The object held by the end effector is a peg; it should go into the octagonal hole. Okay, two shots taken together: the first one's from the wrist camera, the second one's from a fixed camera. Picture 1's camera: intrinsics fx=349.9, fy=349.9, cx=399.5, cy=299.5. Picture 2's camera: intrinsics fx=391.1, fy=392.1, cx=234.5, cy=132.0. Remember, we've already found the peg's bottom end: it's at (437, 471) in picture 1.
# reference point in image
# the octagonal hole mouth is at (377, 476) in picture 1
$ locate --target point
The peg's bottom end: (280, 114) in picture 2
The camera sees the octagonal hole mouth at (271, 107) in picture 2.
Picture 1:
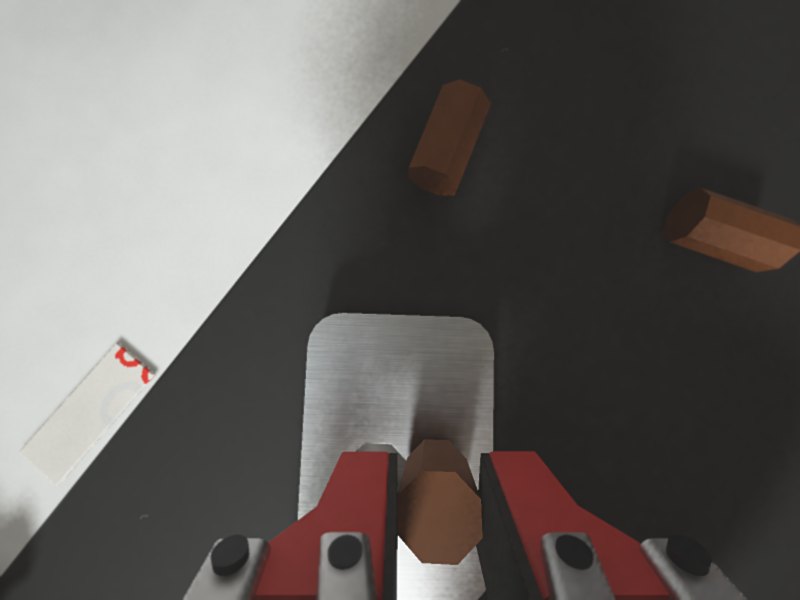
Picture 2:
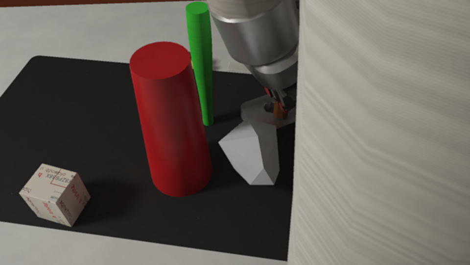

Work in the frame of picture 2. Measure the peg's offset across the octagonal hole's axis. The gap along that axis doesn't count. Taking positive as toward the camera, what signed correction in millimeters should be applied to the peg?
-11.9 mm
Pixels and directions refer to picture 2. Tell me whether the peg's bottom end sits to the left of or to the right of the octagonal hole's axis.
Right
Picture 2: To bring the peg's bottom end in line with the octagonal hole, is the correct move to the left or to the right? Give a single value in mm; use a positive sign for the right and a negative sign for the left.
-11.3
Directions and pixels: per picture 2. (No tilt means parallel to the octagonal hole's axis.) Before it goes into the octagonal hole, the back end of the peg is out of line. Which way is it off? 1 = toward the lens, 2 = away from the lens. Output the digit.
2
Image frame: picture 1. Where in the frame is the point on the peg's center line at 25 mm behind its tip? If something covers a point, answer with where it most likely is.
(438, 508)
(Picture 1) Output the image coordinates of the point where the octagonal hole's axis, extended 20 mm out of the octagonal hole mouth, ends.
(372, 514)
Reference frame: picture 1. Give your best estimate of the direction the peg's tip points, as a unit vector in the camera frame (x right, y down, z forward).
[0.09, 0.18, 0.98]
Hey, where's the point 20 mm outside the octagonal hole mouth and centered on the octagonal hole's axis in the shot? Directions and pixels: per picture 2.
(272, 94)
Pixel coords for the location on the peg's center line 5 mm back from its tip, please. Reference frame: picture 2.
(281, 110)
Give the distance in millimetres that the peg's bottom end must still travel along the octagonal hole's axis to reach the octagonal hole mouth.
2.2 mm
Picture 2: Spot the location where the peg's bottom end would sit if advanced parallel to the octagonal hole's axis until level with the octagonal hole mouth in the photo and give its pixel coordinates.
(280, 115)
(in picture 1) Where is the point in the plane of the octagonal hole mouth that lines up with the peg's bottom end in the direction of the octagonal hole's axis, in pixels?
(436, 467)
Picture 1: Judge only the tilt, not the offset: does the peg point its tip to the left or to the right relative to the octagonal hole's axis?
Right
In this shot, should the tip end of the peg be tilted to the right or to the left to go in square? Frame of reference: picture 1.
It should be tilted to the left.
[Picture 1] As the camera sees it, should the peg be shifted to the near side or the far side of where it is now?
the far side
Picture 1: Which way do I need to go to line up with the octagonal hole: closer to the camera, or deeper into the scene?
Deeper into the scene.
